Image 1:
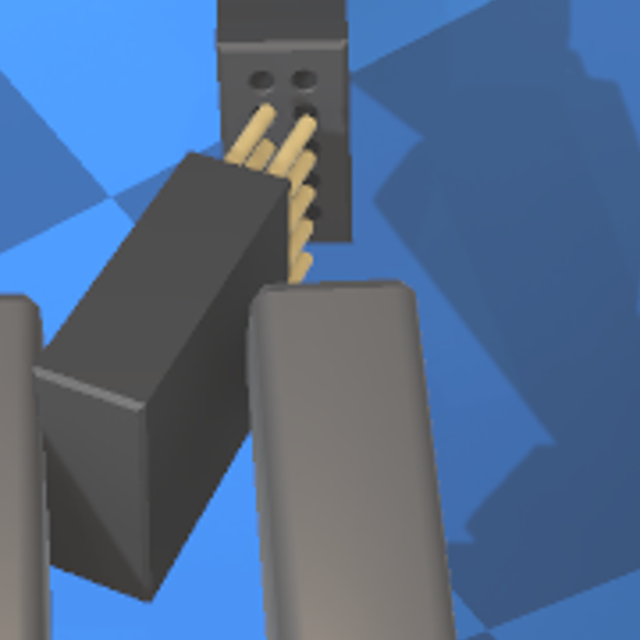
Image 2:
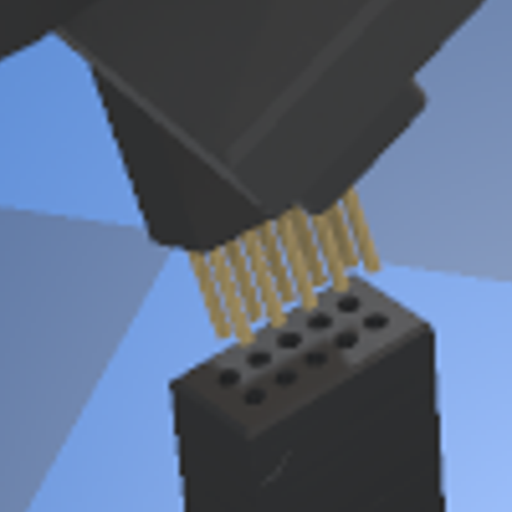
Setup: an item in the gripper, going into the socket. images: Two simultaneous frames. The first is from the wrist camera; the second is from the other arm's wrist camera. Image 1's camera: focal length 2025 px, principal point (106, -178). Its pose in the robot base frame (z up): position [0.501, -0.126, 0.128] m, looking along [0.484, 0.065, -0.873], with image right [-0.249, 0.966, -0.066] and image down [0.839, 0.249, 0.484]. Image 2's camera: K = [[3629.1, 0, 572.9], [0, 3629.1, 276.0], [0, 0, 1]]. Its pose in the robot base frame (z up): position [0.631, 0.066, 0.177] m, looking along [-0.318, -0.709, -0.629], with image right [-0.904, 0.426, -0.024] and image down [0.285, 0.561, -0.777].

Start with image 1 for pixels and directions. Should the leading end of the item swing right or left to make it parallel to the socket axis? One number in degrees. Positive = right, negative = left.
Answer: -23

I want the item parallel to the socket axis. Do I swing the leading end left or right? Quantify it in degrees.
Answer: Left, 23 deg

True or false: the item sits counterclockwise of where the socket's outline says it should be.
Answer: False.

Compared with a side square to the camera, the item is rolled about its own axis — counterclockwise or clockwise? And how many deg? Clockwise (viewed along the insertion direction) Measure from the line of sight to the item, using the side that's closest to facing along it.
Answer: Counterclockwise, 24 deg

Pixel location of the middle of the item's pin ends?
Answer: (286, 186)

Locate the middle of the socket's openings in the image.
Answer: (286, 149)

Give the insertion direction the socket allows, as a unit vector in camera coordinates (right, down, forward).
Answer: [0.07, -0.48, 0.87]

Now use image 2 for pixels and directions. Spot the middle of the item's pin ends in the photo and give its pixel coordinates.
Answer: (299, 303)

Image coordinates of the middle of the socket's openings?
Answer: (301, 349)

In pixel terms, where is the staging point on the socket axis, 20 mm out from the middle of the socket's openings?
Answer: (278, 95)

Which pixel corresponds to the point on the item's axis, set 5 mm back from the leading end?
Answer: (275, 232)

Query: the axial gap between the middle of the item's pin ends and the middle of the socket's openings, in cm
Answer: 0.37 cm

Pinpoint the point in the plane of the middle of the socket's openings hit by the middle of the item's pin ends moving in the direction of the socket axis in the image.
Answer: (304, 347)

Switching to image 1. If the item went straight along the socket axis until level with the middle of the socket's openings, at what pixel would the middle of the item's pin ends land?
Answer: (286, 147)
